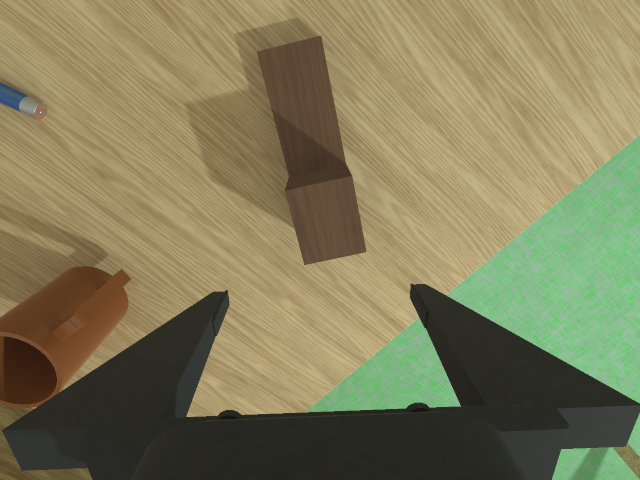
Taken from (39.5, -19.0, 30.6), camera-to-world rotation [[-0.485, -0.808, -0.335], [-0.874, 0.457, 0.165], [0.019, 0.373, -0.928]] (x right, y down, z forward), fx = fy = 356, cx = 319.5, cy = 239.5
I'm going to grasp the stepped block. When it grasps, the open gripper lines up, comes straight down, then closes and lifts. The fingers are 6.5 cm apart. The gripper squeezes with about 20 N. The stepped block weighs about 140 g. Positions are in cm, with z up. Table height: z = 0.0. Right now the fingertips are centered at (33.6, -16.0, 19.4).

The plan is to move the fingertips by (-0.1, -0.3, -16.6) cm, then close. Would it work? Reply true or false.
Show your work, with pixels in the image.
Open fingertips: (278, 185) and (360, 183)
Their height above the table: 2.8 cm
Way in: clear.
The fingers overlap it by 3.5 cm from their tips.
Width at the pads: 4.9 cm
Once gripped, the pads press on it about 10° from head-on.
Weight: about 140 g
Center of mass: (319, 183), 0.0 cm horizontally from the middle of where it's gripped
The pads can hold that.
Answer: true
